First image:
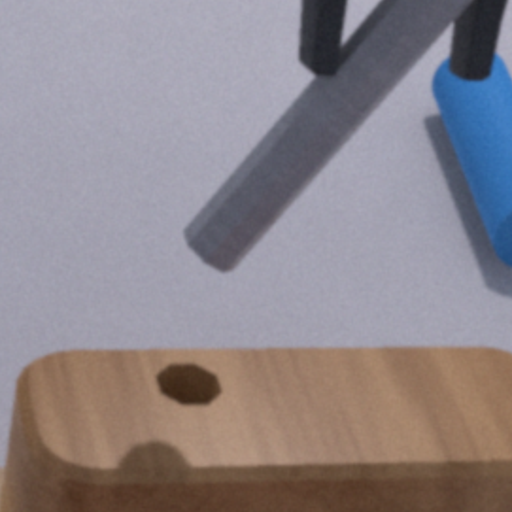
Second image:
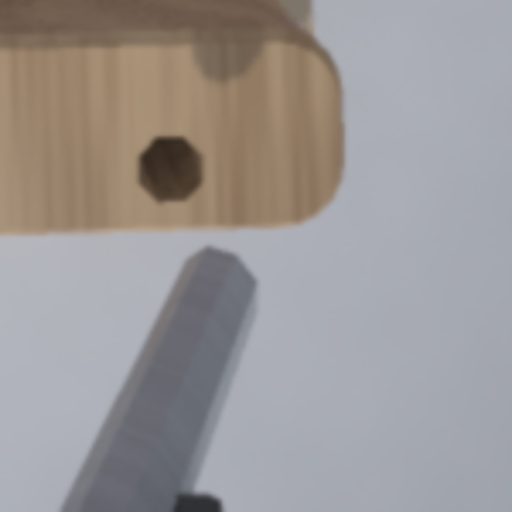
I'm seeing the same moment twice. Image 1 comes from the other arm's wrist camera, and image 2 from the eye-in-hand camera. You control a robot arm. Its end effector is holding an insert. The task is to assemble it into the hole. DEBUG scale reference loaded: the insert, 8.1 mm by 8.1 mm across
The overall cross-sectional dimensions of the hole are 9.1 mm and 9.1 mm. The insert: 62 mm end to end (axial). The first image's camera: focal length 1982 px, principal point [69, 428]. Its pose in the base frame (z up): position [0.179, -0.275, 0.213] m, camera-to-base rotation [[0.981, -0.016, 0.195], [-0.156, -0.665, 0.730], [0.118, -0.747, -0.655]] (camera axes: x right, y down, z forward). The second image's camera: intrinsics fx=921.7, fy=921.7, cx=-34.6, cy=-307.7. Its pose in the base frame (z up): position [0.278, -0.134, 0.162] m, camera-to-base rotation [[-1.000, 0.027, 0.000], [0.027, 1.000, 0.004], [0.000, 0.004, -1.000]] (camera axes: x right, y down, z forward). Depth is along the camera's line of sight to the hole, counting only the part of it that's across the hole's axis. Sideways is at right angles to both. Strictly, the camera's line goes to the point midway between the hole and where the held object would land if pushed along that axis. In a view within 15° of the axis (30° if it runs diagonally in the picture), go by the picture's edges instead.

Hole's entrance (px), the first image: [188, 384]
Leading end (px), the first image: [207, 250]
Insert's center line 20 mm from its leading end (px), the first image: [301, 143]
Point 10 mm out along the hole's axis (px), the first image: [200, 329]
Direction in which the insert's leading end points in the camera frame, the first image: [-0.59, 0.67, 0.46]
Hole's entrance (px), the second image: [170, 169]
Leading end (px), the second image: [221, 284]
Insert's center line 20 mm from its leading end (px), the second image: [168, 408]
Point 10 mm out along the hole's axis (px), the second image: [187, 209]
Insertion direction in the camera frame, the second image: [0.00, 0.00, 1.00]
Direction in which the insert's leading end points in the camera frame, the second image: [0.49, -0.03, 0.87]
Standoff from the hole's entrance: 2.27 cm
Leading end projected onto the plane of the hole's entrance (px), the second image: [176, 178]
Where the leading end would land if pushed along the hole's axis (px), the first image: [182, 378]
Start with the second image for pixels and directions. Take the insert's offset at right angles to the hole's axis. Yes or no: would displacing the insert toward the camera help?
Yes
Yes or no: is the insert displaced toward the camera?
No
